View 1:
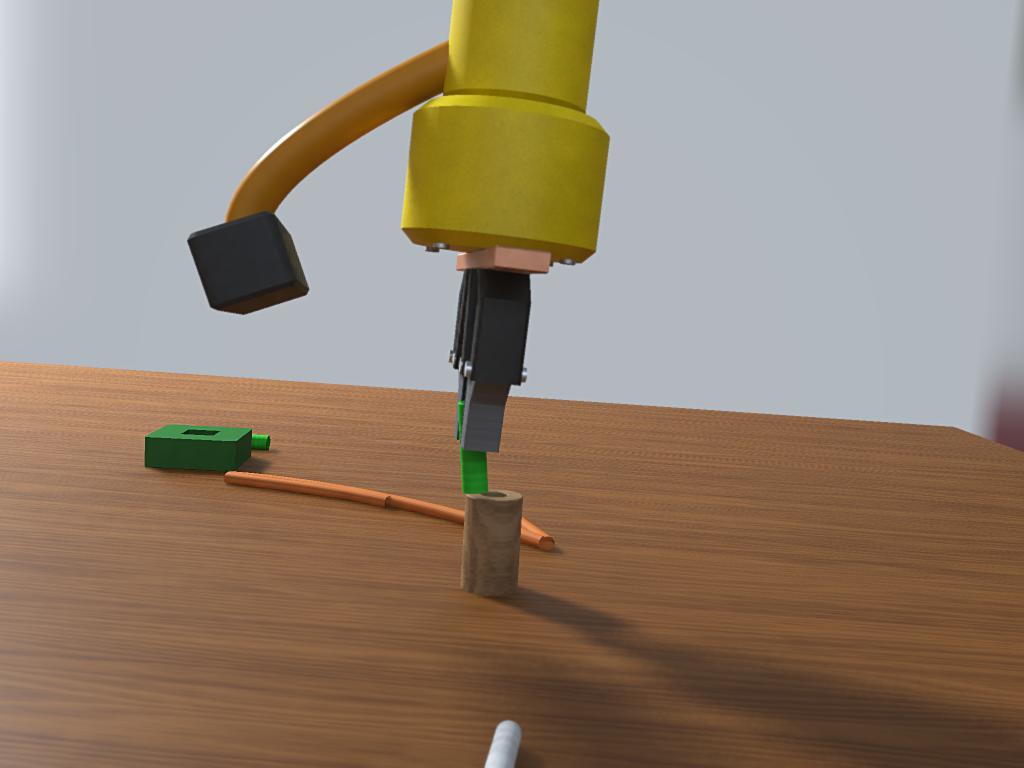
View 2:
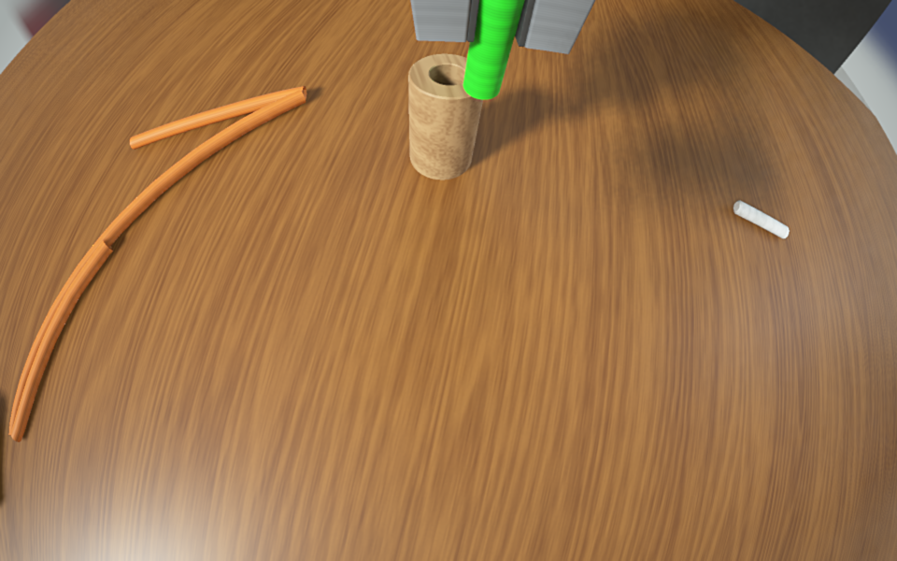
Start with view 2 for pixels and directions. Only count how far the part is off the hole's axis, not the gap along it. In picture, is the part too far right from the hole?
Yes

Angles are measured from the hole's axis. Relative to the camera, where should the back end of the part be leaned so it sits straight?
Away from the camera

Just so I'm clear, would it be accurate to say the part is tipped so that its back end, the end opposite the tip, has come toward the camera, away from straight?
Yes

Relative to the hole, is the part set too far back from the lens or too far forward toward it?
Too far forward toward the lens, 6.5 mm.

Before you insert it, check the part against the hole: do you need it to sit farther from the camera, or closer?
Farther

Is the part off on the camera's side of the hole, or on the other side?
the camera's side
